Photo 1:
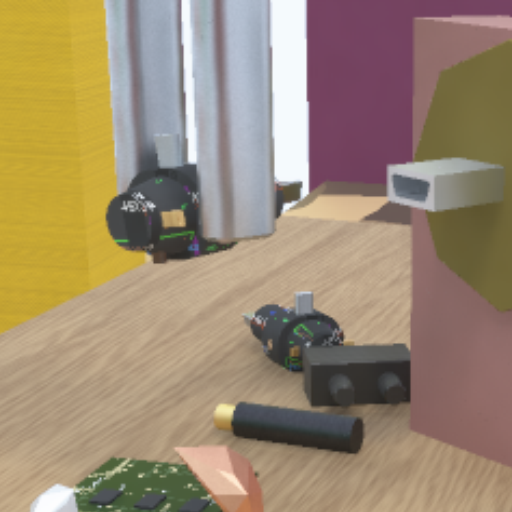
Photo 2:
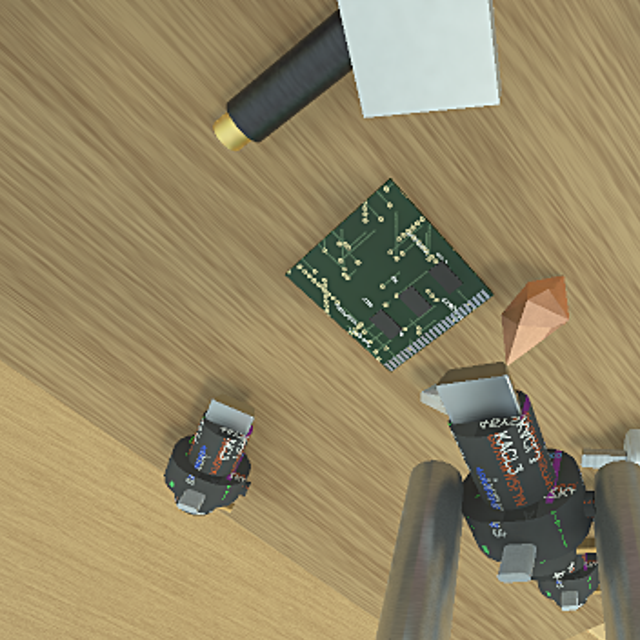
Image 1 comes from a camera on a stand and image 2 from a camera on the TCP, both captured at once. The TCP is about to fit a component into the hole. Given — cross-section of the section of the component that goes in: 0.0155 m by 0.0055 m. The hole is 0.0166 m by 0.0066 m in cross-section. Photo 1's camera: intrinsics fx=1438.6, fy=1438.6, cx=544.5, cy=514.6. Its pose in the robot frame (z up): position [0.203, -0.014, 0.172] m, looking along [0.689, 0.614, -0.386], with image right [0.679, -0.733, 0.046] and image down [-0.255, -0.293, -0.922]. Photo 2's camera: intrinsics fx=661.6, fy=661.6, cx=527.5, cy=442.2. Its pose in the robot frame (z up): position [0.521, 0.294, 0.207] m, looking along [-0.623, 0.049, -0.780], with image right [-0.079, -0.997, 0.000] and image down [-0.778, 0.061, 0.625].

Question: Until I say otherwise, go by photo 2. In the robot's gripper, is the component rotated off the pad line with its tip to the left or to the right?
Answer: Left
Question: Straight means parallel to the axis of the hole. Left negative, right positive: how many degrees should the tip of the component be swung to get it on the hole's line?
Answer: 11°
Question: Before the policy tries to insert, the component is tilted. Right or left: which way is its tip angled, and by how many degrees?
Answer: Left, 11 degrees
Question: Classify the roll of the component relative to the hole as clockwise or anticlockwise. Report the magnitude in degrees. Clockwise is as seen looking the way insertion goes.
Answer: 10° anticlockwise
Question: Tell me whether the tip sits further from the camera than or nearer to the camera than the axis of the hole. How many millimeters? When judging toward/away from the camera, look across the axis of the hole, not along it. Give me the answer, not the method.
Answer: 4 mm nearer
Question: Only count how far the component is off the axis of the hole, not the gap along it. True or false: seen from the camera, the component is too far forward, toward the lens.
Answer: True
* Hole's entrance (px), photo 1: (410, 188)
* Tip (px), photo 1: (283, 191)
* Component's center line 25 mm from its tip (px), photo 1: (220, 204)
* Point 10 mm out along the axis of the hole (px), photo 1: (385, 191)
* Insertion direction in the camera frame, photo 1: [0.67, -0.26, 0.70]
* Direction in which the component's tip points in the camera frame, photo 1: [0.52, -0.31, 0.79]
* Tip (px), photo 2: (473, 372)
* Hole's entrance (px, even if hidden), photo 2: (435, 103)
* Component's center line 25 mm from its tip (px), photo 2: (510, 465)
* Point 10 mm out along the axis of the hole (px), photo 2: (445, 169)
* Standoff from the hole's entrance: 47 mm
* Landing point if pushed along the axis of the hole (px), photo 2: (429, 109)
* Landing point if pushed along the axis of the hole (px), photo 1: (409, 175)
